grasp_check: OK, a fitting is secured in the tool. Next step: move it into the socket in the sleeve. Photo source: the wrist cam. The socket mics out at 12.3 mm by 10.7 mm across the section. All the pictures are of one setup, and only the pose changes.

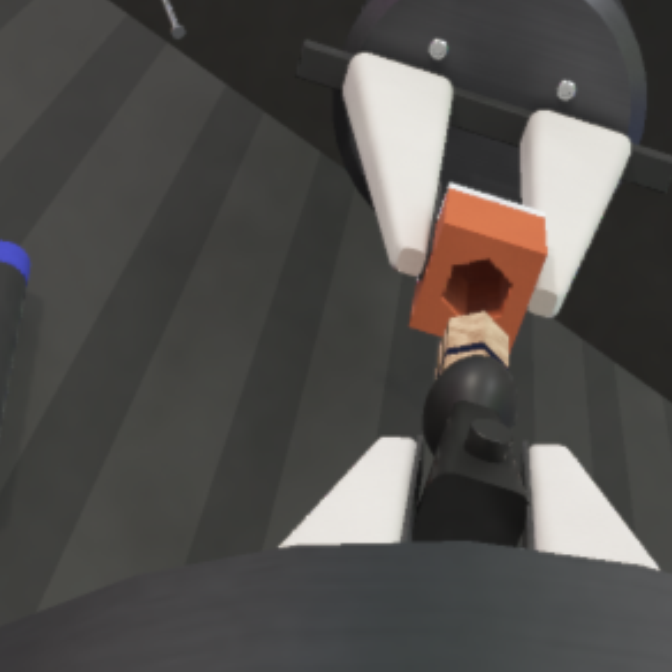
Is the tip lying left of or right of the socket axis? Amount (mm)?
Left, 0.1 mm
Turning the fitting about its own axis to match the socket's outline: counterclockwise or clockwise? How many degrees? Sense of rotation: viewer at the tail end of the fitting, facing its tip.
0°
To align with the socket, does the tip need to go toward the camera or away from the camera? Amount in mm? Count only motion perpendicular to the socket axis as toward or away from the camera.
0.0 mm
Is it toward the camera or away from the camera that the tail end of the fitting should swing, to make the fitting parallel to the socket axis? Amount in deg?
0°

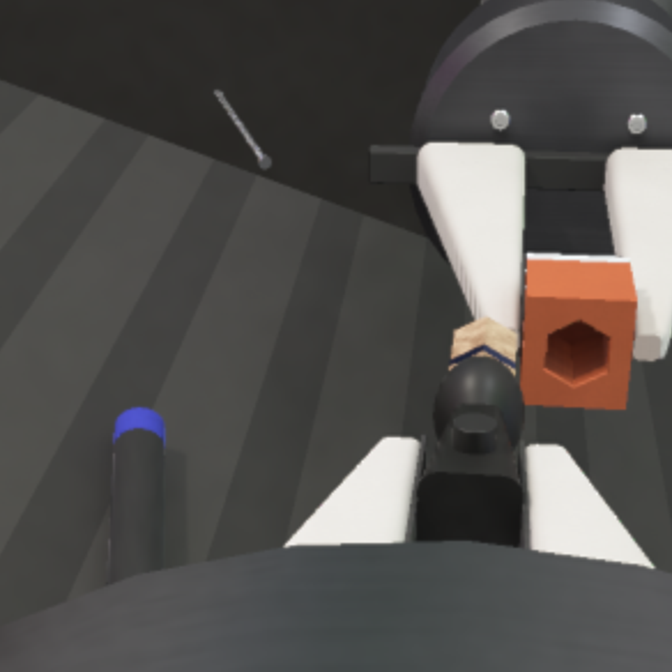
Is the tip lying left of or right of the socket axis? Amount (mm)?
Left, 15.3 mm
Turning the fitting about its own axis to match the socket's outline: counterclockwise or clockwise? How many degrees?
0°
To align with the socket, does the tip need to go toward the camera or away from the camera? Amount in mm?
Away, 8.2 mm
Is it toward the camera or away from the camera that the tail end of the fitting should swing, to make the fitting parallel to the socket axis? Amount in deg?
0°

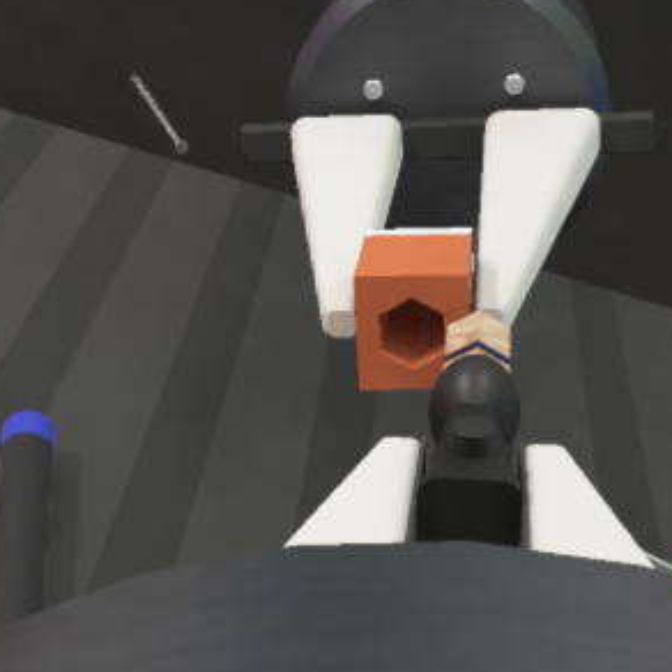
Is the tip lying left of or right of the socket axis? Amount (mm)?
Right, 10.8 mm
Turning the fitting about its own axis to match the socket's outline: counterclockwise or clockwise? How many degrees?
Counterclockwise, 3°
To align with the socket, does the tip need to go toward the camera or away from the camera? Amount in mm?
Away, 1.5 mm
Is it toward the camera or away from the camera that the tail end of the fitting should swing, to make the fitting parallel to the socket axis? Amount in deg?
0°

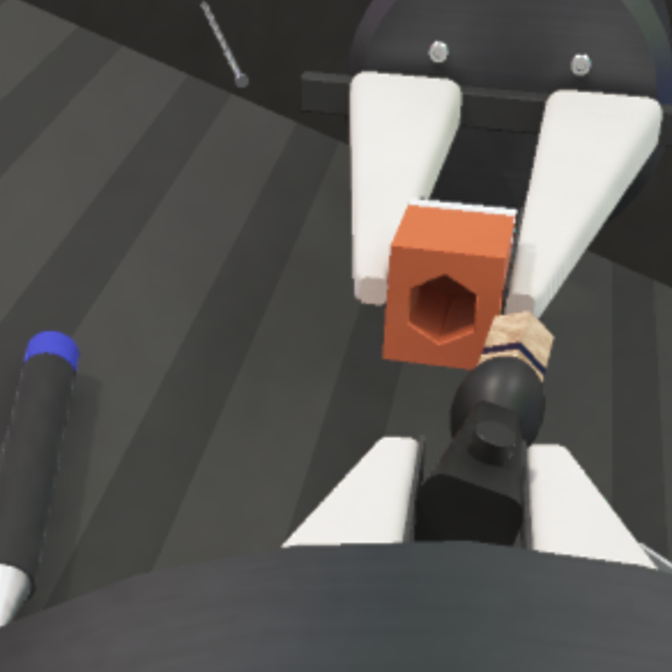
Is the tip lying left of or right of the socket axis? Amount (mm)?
Right, 13.3 mm
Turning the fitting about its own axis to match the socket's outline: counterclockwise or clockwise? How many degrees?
Counterclockwise, 12°
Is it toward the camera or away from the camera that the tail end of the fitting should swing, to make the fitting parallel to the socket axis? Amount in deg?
0°

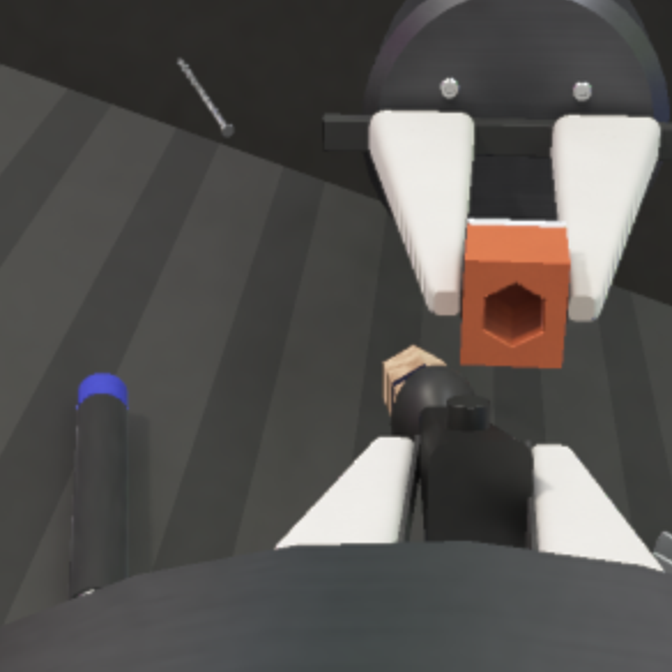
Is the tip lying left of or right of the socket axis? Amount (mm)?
Left, 16.6 mm
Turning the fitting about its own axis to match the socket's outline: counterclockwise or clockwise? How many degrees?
0°
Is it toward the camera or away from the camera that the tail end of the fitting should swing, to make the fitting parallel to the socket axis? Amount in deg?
Away, 11°
